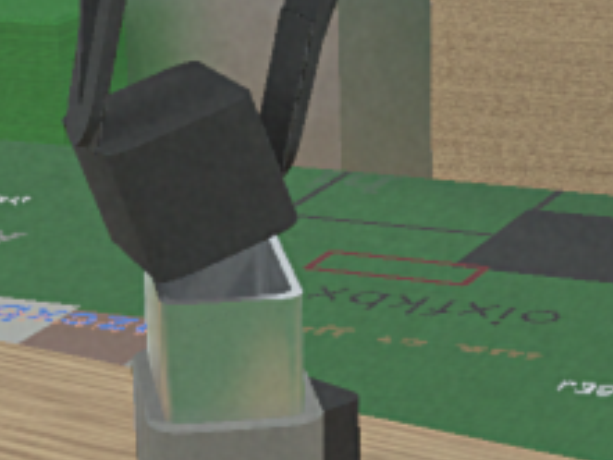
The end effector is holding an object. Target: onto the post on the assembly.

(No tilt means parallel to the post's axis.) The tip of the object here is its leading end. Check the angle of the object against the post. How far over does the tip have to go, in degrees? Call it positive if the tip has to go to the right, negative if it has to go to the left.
-18.8°
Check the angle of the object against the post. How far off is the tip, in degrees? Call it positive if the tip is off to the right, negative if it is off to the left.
+18.8°
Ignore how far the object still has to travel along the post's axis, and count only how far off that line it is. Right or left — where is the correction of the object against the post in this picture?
Right
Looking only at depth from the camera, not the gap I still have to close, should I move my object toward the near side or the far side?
Toward the near side.
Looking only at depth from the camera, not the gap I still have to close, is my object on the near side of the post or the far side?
It's on the far side.
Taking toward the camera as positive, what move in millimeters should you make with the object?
6.7 mm
